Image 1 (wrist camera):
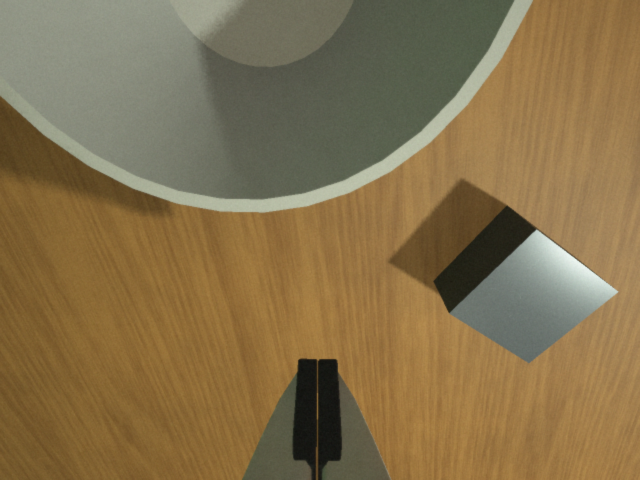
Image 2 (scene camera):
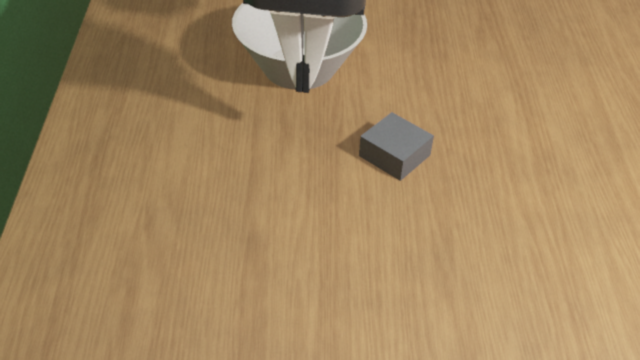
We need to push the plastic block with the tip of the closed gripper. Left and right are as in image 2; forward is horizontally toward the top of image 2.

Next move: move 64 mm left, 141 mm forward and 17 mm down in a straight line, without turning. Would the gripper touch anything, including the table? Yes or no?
Yes
